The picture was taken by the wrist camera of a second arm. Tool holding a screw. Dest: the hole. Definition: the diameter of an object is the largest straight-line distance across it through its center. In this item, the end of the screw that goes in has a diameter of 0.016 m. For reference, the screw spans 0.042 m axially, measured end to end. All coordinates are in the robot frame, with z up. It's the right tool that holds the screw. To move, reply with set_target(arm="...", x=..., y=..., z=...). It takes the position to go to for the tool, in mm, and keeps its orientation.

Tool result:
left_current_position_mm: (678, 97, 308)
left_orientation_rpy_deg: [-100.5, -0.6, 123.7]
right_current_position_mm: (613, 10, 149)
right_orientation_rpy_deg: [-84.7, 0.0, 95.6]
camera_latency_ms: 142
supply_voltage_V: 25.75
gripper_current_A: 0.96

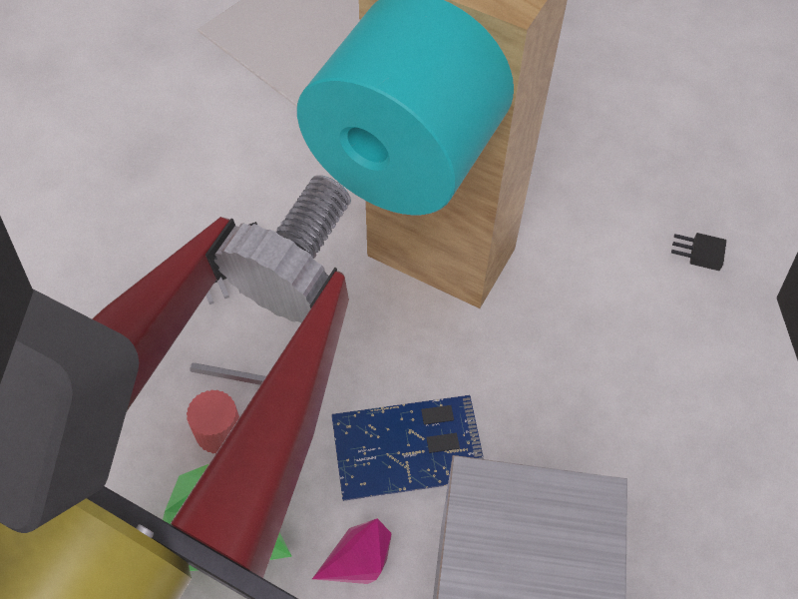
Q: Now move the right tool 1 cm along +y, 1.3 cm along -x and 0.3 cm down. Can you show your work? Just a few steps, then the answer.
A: Now at (613, 10, 149)
Move by (-13, 10, -3)
x: 613 - 13 = 600
y: 10 + 10 = 20
z: 149 - 3 = 146
Answer: set_target(arm="right", x=600, y=20, z=146)
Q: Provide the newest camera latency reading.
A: 142 ms
